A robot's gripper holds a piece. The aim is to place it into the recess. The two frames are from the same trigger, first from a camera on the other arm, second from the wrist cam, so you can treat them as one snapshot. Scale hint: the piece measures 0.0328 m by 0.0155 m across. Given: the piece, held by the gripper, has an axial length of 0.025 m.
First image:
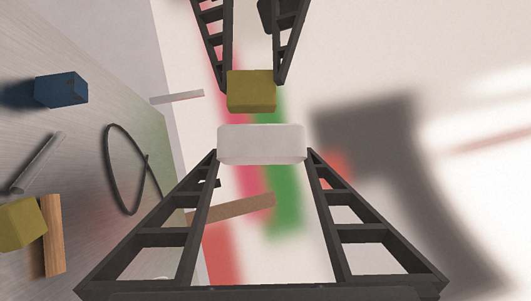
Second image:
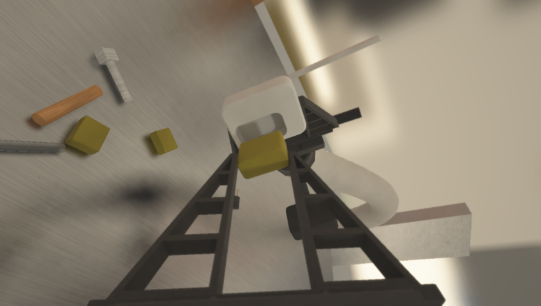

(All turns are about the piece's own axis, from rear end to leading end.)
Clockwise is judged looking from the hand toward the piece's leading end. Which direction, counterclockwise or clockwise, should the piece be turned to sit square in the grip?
clockwise

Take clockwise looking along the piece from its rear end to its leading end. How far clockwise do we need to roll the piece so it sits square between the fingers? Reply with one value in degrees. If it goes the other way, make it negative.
20.3

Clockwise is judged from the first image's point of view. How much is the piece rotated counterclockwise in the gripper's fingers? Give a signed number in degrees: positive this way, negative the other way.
-20.3

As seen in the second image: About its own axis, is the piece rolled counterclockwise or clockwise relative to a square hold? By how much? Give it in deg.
20.3 deg counterclockwise

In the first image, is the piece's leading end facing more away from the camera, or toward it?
toward

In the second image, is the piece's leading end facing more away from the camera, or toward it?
away
